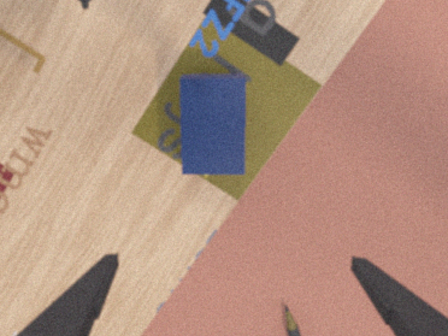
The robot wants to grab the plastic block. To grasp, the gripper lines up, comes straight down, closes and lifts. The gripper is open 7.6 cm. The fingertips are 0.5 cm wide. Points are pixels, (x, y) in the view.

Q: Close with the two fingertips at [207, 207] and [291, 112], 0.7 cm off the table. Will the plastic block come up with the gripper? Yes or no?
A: No
